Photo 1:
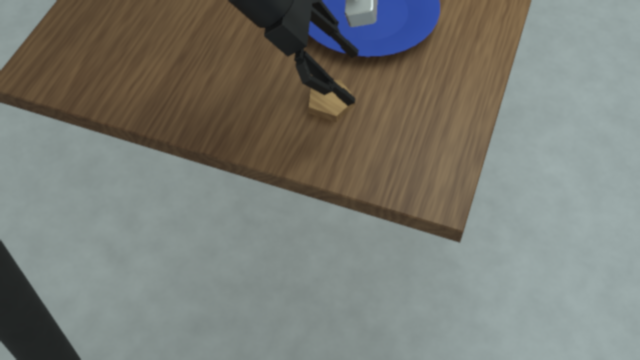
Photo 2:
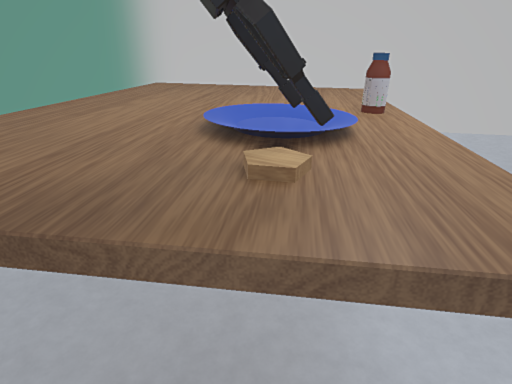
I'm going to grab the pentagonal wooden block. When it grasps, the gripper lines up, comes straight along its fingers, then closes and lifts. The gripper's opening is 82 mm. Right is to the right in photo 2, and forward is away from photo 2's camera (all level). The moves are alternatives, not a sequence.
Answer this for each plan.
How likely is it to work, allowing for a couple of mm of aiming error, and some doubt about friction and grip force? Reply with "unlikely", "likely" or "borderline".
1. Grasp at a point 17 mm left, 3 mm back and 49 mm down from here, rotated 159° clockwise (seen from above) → likely
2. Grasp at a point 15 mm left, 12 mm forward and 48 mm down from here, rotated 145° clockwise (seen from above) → borderline
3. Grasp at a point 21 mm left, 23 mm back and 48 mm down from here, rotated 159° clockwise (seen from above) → unlikely
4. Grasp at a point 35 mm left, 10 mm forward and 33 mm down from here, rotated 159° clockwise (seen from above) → unlikely
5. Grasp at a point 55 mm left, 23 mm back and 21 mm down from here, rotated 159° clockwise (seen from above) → unlikely
